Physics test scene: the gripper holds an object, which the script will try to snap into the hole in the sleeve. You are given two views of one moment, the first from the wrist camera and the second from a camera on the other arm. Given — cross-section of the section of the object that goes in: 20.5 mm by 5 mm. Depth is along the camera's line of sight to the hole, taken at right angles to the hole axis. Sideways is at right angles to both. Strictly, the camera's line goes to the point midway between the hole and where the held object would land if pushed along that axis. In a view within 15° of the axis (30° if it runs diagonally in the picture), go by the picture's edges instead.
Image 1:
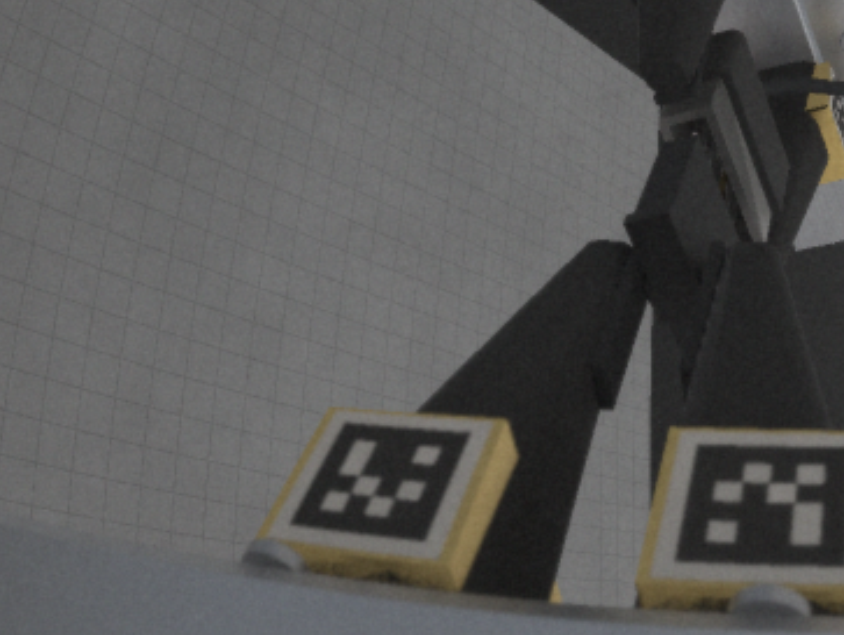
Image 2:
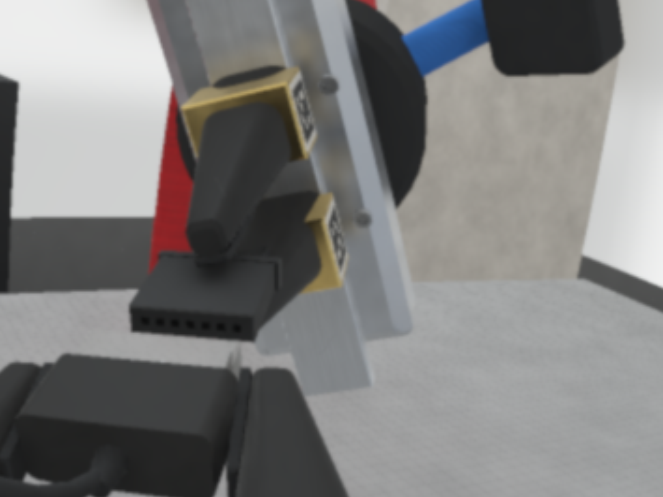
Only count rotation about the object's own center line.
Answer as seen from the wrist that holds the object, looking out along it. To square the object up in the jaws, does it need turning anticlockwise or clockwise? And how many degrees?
Clockwise, 15°
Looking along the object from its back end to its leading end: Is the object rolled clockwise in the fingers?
No
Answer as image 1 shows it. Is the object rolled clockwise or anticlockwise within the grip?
Anticlockwise
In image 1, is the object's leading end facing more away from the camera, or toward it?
Away
